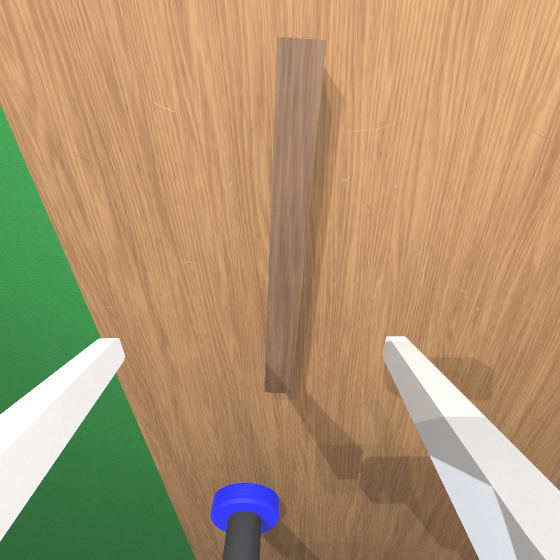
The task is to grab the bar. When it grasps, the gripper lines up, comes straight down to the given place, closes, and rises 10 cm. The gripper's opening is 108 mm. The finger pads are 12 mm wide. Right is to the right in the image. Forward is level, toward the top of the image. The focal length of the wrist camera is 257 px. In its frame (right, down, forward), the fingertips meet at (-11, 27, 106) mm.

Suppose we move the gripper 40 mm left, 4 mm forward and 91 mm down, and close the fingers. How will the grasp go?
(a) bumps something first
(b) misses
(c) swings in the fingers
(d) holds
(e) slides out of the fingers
a
